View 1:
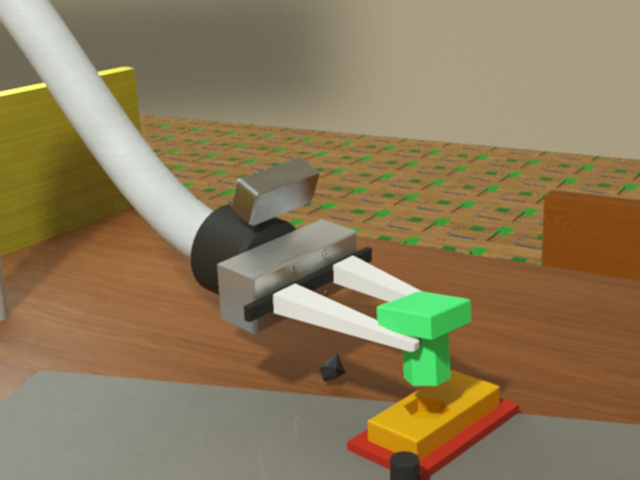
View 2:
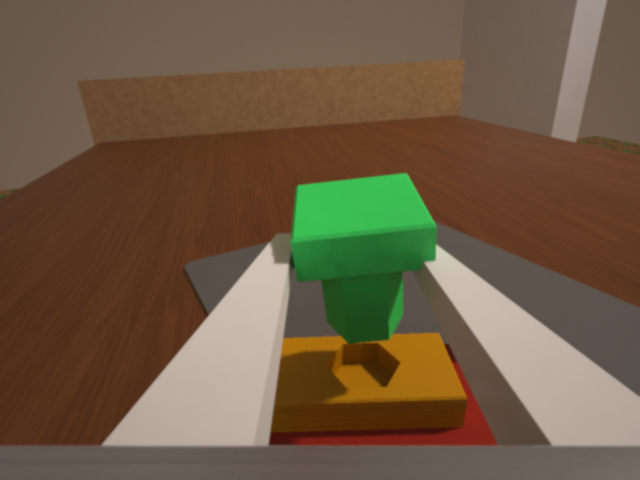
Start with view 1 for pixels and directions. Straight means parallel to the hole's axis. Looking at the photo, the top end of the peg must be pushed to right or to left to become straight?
right
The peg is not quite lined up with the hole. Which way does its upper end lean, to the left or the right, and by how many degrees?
To the left, 2°
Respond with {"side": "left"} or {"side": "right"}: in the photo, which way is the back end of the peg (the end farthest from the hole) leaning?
{"side": "left"}
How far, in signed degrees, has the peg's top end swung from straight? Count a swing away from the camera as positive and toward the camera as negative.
+7°
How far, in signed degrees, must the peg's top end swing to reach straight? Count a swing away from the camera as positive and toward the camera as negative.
-7°
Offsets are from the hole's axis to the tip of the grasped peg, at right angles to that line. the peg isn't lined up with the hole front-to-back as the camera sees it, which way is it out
forward, toward the camera
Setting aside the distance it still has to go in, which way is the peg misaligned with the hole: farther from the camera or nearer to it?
Nearer
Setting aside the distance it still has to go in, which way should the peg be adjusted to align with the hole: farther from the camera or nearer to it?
Farther
